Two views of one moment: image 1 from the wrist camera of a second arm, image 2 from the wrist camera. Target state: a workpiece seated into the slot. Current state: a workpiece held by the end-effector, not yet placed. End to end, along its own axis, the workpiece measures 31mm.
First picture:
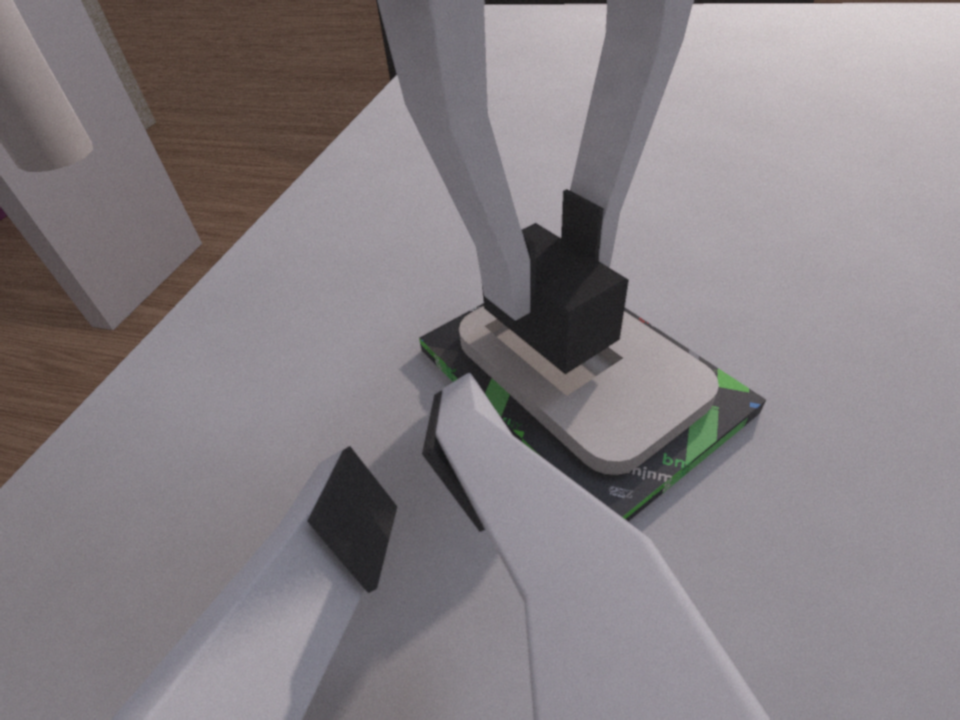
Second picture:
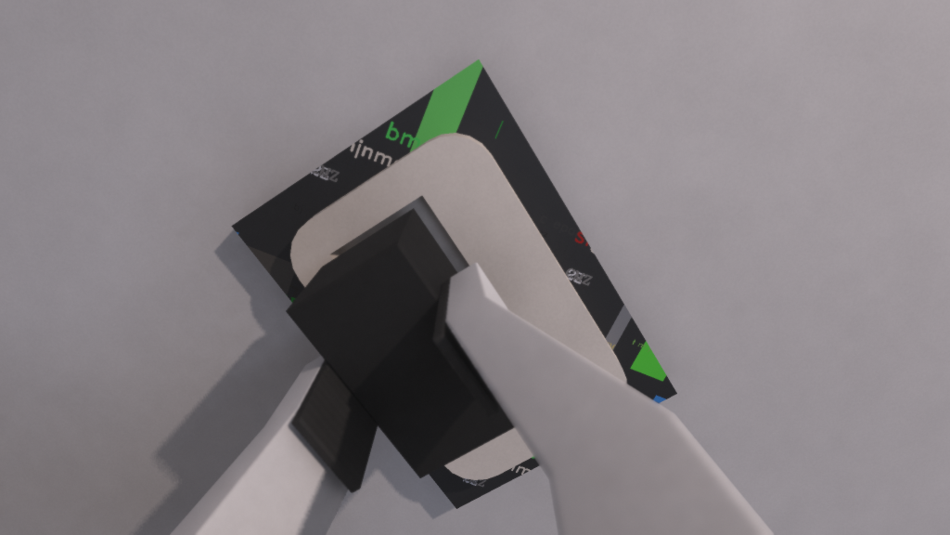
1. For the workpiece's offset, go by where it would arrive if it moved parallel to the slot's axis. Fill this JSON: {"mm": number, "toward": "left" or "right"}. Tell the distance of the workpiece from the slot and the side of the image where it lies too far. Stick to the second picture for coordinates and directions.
{"mm": 1.0, "toward": "left"}
